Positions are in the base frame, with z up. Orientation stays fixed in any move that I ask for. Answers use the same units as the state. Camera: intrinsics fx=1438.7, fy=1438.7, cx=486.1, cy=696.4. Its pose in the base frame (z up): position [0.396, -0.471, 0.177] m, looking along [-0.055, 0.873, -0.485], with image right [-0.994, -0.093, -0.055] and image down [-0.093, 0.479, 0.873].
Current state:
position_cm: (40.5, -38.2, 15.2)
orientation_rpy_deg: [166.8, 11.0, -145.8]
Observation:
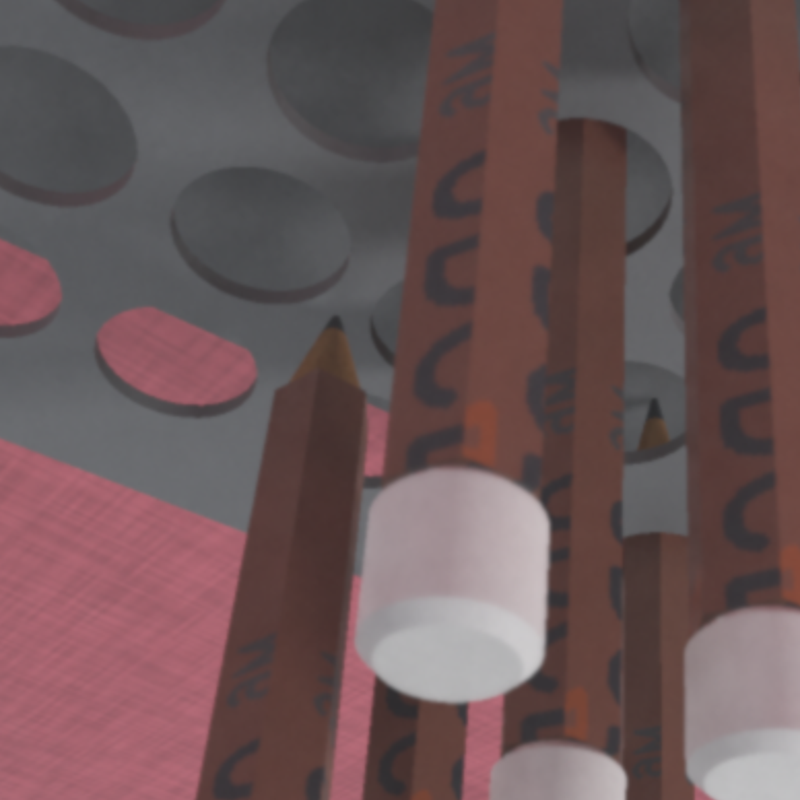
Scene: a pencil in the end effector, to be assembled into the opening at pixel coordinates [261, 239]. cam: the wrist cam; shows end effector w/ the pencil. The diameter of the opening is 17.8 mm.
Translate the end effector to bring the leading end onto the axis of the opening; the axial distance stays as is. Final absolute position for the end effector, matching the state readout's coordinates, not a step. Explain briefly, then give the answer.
Now at (40.5, -38.2, 15.2)
Move by (0.8, -0.9, 0.0)
x: 40.5 + 0.8 = 41.3
y: -38.2 - 0.9 = -39.1
z: 15.2 + 0.0 = 15.2
Final answer: (41.3, -39.1, 15.2)
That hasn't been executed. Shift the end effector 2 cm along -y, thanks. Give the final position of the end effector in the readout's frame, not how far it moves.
(40.5, -40.2, 15.2)
